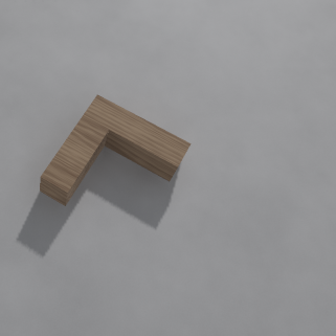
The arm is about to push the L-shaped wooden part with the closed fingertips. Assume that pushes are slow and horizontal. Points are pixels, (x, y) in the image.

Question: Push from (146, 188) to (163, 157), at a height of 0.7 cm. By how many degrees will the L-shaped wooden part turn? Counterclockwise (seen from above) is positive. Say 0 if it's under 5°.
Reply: 27
